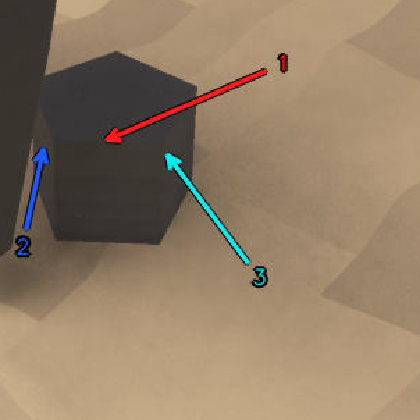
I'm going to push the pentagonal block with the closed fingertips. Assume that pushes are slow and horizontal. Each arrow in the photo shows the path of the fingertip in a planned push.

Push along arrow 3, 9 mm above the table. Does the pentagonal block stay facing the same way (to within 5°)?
No
